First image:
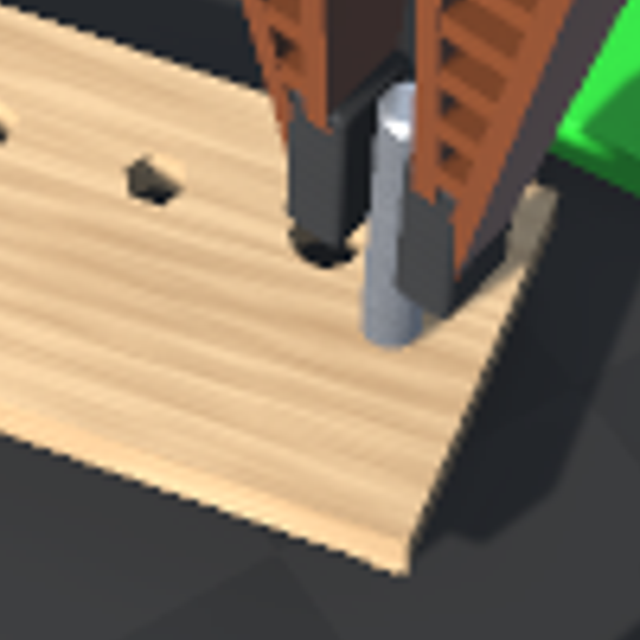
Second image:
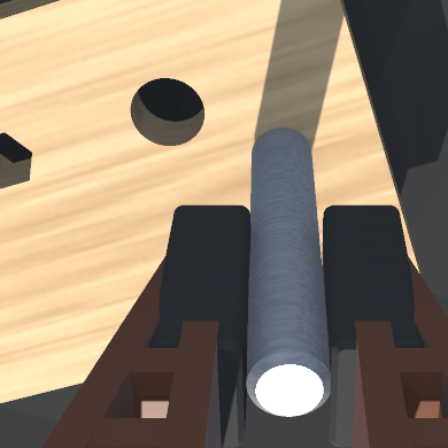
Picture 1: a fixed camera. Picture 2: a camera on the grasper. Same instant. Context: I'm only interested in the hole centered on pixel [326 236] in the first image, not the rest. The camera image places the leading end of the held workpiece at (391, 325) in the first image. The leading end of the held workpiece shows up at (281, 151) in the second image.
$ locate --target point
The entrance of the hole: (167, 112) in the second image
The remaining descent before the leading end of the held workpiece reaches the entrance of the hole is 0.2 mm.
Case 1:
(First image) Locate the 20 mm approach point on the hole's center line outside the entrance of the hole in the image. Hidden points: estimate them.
(332, 125)

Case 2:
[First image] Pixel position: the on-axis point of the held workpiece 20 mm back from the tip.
(401, 221)

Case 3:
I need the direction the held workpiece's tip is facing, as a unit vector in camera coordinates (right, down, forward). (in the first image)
[-0.05, 0.40, 0.91]

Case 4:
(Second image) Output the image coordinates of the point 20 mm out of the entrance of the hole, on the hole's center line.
(145, 202)

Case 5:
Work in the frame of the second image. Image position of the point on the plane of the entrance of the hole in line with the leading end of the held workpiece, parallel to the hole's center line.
(281, 150)

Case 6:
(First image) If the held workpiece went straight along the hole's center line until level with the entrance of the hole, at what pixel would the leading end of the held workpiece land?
(390, 326)

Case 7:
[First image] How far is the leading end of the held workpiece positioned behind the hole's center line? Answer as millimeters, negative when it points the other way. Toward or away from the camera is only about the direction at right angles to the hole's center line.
-11

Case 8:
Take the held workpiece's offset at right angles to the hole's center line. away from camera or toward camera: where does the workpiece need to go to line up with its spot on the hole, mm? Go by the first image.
away from camera, 11 mm

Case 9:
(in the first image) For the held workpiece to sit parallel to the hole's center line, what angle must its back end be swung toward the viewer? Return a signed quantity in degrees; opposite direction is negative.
-1

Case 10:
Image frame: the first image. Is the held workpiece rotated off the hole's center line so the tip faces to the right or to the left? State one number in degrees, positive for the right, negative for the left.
-1

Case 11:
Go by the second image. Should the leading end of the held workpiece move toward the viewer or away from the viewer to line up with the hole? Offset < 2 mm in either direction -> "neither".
Toward
